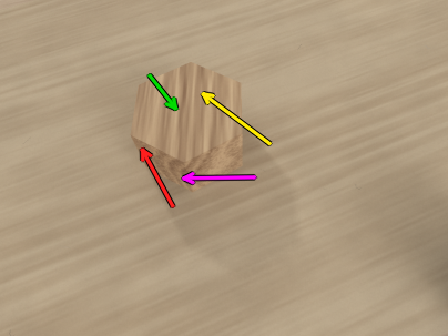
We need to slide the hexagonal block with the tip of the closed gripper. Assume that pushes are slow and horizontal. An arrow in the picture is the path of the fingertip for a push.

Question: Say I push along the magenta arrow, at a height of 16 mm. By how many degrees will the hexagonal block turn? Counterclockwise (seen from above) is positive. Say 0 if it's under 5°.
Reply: -14
